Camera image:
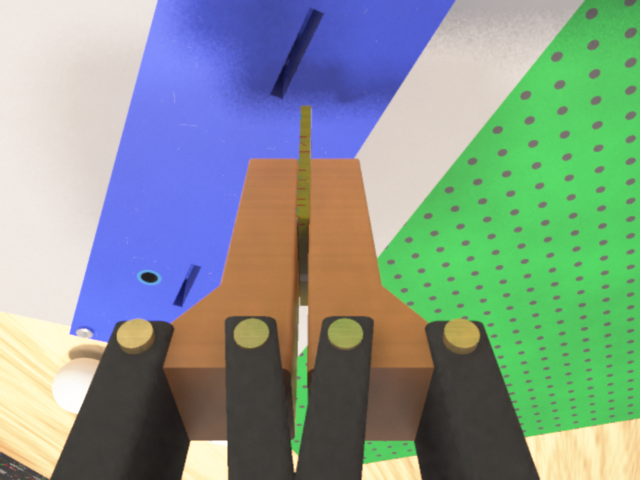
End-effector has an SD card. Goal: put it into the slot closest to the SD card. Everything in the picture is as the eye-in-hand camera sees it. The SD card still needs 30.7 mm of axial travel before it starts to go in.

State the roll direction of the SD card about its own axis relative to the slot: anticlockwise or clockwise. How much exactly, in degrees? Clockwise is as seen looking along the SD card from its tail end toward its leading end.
25 degrees anticlockwise
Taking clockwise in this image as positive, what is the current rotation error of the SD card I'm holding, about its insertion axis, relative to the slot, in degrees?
-25°
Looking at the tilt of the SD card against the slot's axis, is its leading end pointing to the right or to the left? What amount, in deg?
1 degree right
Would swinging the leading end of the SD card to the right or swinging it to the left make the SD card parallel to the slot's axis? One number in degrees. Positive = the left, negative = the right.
1
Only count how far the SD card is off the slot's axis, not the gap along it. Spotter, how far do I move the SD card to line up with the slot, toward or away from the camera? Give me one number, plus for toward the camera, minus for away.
+4.8 mm
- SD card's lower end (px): (307, 152)
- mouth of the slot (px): (295, 56)
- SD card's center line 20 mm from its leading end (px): (305, 218)
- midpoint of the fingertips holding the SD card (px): (305, 202)
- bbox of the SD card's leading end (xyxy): [300, 104, 312, 193]
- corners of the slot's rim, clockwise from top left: (310, 7), (324, 13), (282, 99), (270, 94)
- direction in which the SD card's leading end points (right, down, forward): [0.00, -0.73, 0.68]
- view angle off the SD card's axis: 39 degrees
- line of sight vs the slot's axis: 30 degrees
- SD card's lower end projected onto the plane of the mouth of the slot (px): (307, 74)
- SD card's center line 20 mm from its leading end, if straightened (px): (307, 218)
